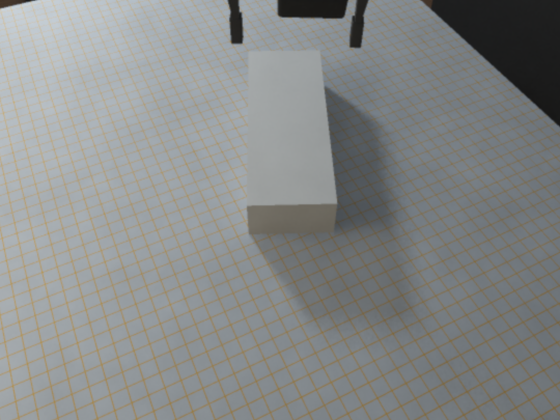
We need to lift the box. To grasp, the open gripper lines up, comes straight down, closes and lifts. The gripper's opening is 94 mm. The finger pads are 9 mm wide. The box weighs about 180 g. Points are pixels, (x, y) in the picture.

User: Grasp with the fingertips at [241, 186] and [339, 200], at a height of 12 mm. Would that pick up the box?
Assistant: Yes
